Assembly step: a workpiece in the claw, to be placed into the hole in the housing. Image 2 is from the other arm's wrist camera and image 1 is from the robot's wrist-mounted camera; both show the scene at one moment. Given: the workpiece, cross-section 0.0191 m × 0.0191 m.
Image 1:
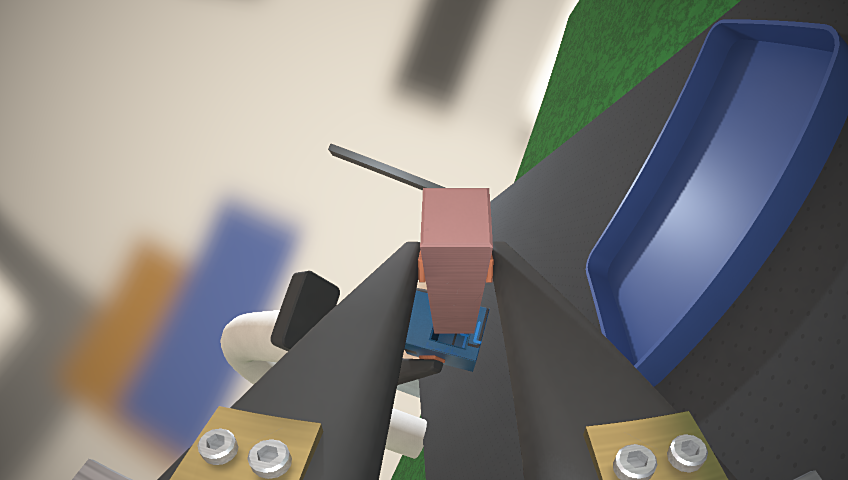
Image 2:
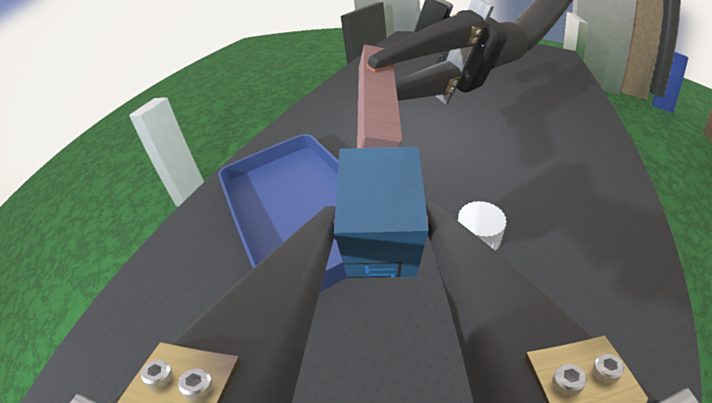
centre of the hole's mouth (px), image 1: (452, 327)
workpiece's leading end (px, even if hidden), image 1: (454, 315)
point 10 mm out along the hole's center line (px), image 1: (452, 322)
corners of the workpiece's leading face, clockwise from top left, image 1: (437, 298), (471, 298), (471, 332), (436, 332)
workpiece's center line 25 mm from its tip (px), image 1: (454, 298)
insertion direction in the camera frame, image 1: [0.07, 0.47, 0.88]
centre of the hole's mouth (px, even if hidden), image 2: (380, 185)
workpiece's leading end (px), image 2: (378, 151)
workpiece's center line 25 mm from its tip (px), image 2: (377, 118)
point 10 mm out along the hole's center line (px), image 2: (379, 168)
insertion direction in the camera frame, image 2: [-0.02, 0.83, -0.55]
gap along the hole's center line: 22.4 mm
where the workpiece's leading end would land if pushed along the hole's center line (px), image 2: (379, 186)
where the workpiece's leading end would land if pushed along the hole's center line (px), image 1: (454, 327)
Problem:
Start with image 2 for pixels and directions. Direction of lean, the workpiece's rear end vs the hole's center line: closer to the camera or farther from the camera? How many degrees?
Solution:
0°
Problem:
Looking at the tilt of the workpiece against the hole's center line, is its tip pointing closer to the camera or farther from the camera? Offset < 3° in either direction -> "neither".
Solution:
neither
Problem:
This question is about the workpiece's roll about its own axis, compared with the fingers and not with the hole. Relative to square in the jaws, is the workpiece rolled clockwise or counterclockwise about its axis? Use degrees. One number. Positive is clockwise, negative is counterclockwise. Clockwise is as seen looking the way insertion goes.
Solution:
0
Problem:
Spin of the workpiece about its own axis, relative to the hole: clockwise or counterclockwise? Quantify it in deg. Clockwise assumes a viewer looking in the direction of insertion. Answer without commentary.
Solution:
15° counterclockwise
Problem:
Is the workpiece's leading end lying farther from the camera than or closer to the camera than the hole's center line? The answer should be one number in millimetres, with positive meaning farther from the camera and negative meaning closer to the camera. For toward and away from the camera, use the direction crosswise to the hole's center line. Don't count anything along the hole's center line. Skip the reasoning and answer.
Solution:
1.0
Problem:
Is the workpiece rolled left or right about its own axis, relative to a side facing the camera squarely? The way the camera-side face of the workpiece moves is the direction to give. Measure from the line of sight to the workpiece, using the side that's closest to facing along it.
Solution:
right
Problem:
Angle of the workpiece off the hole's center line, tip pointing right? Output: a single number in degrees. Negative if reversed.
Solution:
0
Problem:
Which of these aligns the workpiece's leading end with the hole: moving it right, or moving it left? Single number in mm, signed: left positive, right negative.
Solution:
-0.1
